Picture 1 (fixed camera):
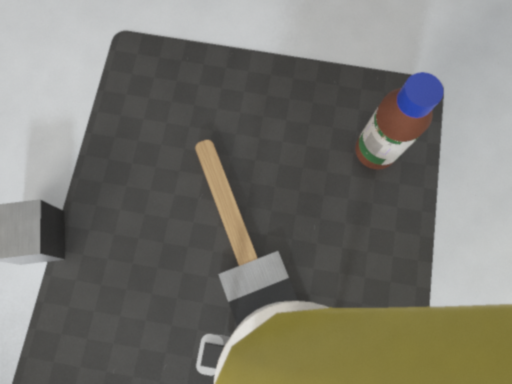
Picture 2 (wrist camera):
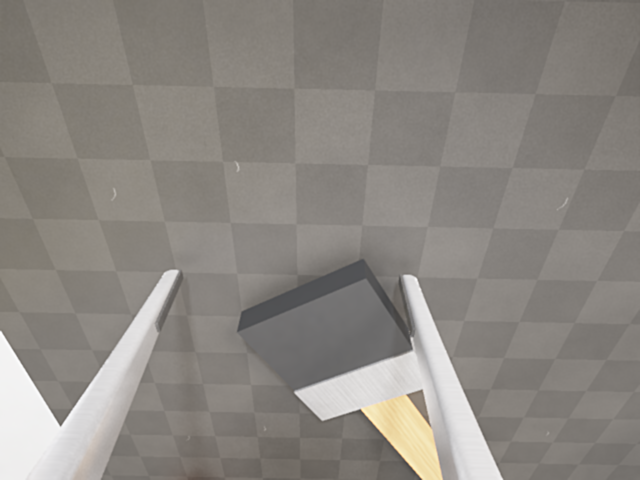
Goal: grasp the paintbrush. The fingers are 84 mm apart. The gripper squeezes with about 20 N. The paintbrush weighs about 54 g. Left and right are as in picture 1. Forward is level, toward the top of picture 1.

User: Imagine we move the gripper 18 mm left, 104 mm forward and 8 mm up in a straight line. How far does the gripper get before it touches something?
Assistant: About 40 mm
